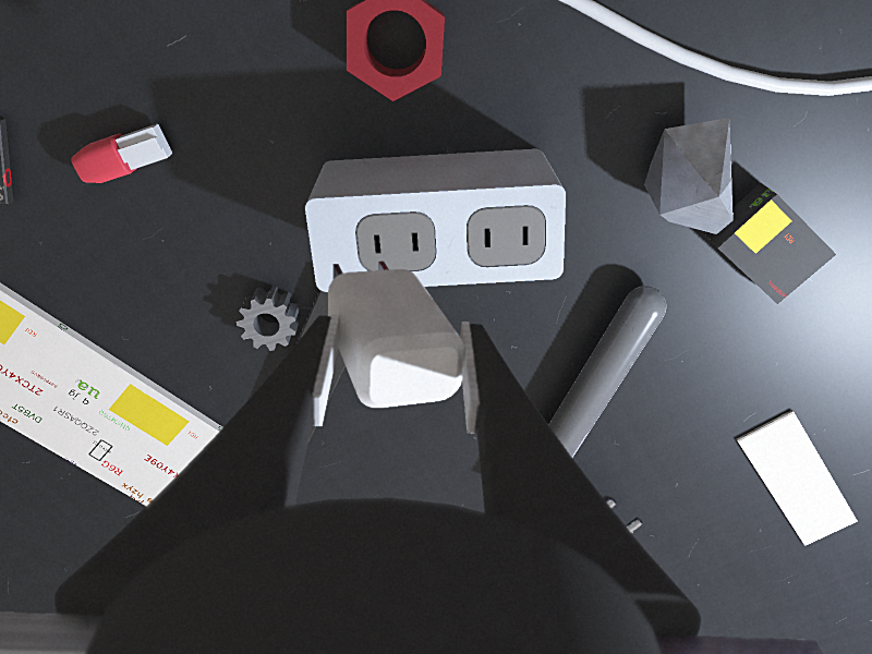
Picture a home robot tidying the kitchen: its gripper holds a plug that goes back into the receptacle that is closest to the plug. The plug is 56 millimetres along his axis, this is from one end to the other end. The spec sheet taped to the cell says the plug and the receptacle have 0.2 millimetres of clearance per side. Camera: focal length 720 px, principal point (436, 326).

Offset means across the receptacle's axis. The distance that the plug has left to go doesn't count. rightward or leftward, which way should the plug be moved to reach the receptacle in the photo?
rightward

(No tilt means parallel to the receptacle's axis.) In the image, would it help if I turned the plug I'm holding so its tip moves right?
Yes

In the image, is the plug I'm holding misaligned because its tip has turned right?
No

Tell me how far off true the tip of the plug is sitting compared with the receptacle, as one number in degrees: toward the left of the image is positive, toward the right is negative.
16°

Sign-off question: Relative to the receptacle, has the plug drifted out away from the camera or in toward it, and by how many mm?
In toward the camera, 7.0 mm

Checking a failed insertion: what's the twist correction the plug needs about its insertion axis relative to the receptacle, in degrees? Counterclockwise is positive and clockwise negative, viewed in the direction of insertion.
7°

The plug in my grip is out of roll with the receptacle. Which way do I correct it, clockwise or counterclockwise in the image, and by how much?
Counterclockwise, by 7°.

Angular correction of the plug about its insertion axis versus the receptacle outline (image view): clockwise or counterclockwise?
counterclockwise
